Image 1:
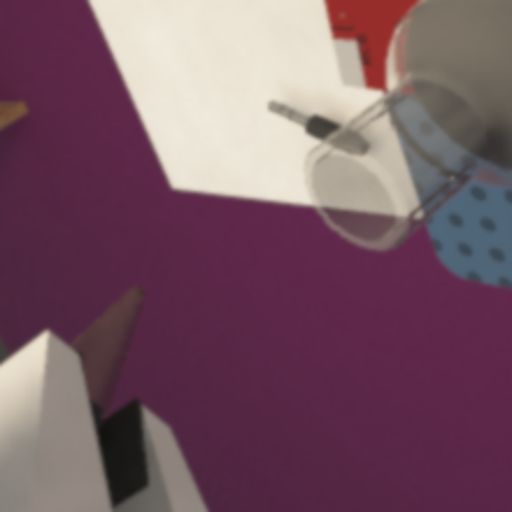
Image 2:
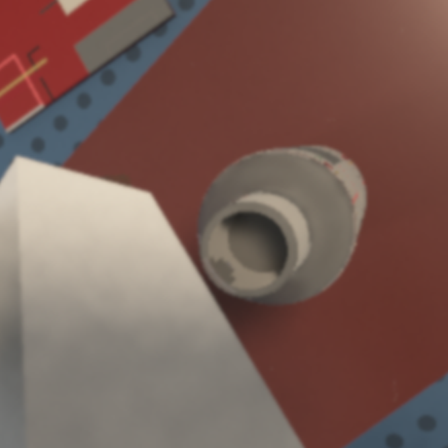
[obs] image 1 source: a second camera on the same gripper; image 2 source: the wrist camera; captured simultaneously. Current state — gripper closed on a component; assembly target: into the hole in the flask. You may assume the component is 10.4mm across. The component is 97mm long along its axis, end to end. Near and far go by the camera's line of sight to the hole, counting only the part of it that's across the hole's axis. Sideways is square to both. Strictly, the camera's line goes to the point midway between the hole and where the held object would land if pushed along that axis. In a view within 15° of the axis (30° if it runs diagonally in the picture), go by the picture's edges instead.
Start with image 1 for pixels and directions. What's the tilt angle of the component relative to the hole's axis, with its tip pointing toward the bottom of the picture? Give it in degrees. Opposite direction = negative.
-19
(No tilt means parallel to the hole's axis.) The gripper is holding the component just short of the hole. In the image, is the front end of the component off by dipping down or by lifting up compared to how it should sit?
up
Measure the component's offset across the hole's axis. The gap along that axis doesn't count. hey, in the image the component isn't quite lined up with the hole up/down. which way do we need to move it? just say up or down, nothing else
down
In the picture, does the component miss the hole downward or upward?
It misses upward in the picture.
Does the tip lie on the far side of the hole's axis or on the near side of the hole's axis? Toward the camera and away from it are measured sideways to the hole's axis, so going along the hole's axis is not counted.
Far side
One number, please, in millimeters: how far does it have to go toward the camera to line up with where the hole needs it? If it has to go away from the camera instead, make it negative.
+16.6 mm
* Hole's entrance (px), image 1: [352, 198]
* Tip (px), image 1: [139, 290]
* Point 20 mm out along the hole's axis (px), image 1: [248, 282]
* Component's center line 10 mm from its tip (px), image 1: [101, 351]
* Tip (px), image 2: [124, 181]
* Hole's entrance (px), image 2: [247, 250]
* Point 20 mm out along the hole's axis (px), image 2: [223, 270]
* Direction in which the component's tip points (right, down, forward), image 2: [0.56, -0.40, 0.72]
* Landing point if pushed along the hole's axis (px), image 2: [172, 173]
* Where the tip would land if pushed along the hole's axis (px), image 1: [262, 197]
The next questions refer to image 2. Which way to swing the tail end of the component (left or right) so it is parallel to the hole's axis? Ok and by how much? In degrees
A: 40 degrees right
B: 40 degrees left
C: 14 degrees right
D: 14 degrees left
C
